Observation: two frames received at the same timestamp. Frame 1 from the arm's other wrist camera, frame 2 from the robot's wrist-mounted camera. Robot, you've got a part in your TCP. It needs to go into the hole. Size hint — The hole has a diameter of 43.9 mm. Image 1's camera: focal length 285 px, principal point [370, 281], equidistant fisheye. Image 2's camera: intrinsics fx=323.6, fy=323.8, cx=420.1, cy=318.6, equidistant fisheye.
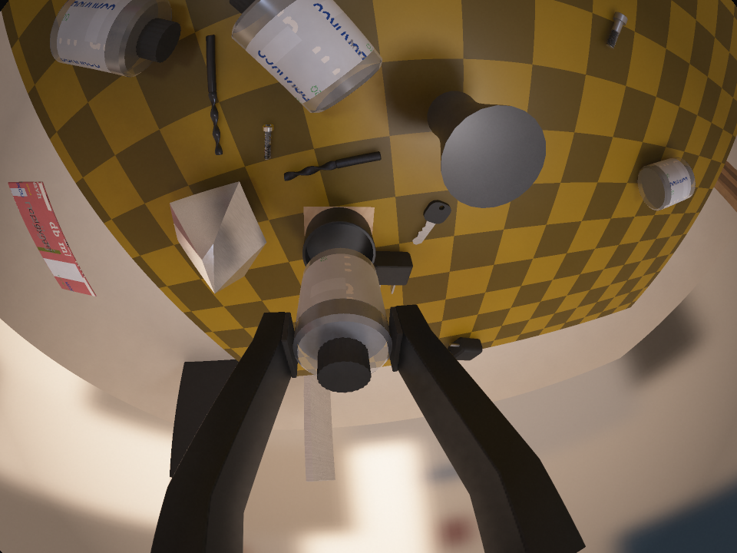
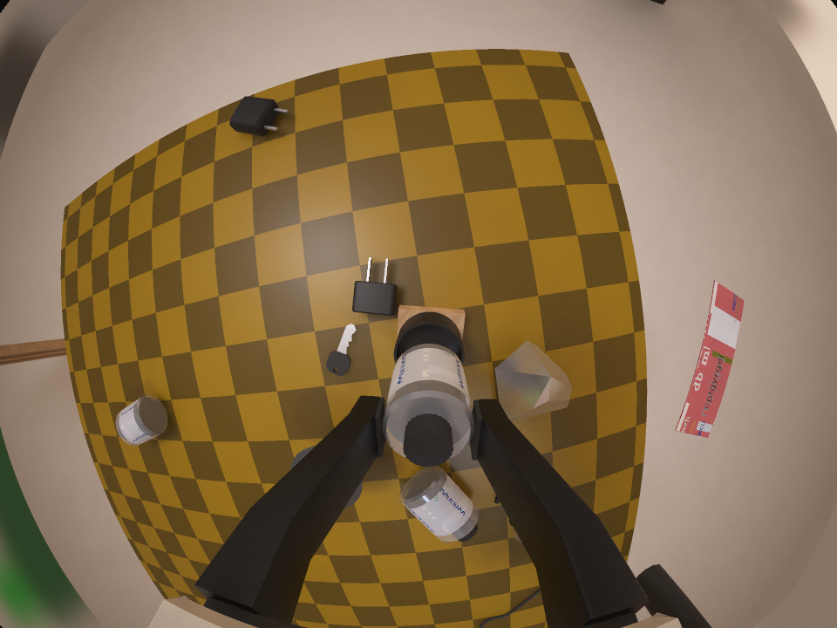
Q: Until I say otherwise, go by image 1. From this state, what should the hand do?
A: It's lined up and straight, so guide it straight in.
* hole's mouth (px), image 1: [339, 255]
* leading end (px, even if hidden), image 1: [339, 279]
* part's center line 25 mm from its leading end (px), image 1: [340, 307]
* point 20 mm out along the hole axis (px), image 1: [340, 272]
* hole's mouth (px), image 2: [428, 356]
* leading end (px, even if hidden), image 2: [428, 374]
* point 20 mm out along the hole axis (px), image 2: [428, 369]
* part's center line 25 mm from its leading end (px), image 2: [428, 396]
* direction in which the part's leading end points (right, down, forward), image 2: [0.03, -0.31, 0.95]
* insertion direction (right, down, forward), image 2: [0.04, -0.30, 0.95]
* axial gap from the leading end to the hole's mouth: 26.5 mm
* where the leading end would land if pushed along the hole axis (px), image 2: [429, 356]
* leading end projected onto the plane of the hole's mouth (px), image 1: [338, 255]
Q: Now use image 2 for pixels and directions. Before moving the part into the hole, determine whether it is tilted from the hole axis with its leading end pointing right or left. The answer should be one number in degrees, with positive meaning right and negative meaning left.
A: -1
